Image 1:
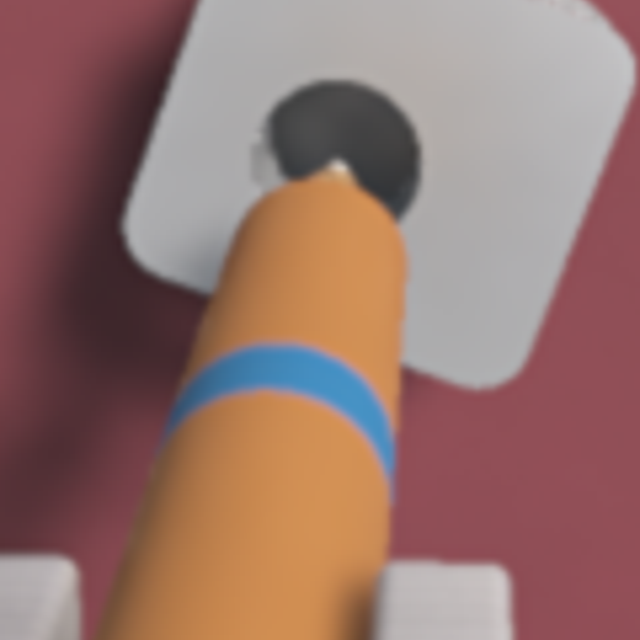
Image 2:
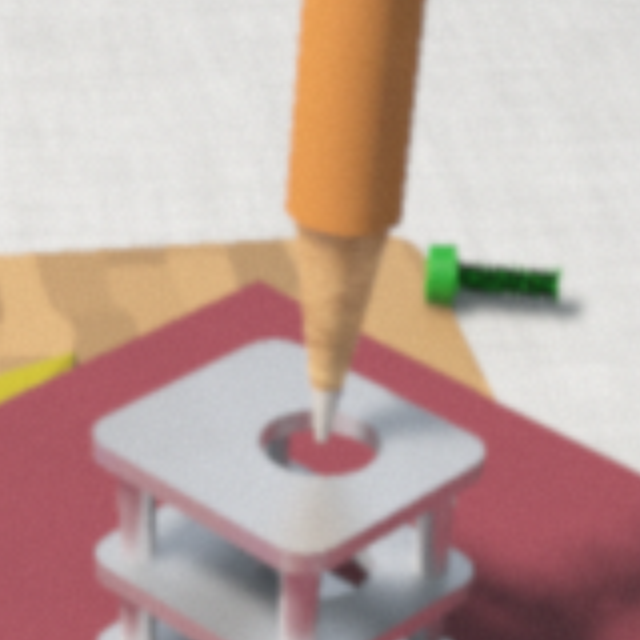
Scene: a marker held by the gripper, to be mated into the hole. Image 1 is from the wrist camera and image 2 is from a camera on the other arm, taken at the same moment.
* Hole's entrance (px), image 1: [337, 164]
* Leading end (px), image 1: [337, 170]
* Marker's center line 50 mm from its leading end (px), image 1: [302, 342]
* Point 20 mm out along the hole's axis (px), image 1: [326, 197]
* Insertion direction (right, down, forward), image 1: [0.01, -0.22, 0.98]
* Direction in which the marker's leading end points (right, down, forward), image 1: [0.02, -0.32, 0.95]
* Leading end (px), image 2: [321, 439]
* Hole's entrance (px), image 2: [320, 442]
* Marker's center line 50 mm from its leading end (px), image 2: [358, 61]
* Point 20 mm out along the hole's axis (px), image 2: [326, 306]
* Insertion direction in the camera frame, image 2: [-0.05, 0.77, 0.63]
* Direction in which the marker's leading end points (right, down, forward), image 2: [-0.10, 0.83, 0.55]
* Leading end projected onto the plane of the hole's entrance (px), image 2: [321, 440]
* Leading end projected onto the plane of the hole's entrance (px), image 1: [337, 169]

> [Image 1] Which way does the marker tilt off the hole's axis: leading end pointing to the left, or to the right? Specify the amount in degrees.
0 degrees

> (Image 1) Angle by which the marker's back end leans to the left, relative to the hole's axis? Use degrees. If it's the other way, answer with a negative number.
0

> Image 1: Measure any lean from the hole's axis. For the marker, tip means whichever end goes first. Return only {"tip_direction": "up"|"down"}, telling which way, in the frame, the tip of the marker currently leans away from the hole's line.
{"tip_direction": "up"}
